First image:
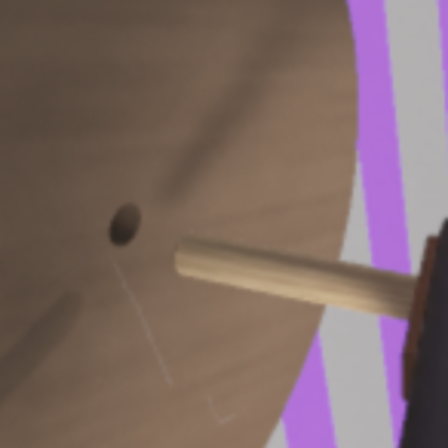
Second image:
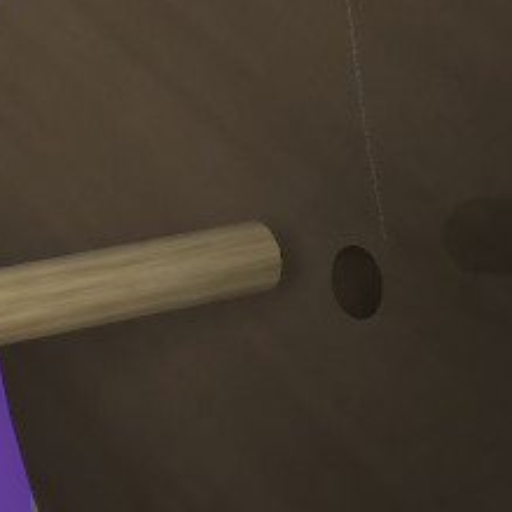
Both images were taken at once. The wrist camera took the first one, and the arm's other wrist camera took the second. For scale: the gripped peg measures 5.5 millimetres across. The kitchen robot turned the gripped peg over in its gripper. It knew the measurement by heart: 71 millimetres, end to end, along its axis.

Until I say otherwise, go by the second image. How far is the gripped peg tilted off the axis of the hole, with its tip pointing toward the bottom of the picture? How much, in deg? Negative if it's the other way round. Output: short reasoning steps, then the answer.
Tip at (268, 253)
20 mm back along its center line: (51, 296)
If it were straight, that would be at (53, 272)
The difference has a component of 23.3 px toward the bottom of the picture
At about 13.67 px/mm, that's 23.3 / 13.67 = 1.7 mm
Its back end leans asin(1.7 / 20) = 5° that way, so its tip points toward the top of the picture
Answer: -5
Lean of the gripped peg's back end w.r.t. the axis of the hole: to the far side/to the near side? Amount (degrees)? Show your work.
If it were straight, the gripped peg would be seen about 51° from end-on
It's seen about 53° from end-on
Its back end leans 53 - 51 = 2° to the far side, so its tip points to the near side
Answer: far side, 2°
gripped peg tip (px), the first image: (182, 252)
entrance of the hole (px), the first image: (125, 225)
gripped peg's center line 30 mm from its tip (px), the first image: (385, 292)
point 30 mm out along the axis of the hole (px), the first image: (322, 284)
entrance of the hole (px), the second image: (356, 282)
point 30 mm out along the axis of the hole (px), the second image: (37, 314)
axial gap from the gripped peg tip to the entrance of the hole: 7.9 mm
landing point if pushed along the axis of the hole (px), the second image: (347, 246)
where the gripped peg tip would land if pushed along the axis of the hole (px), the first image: (134, 237)
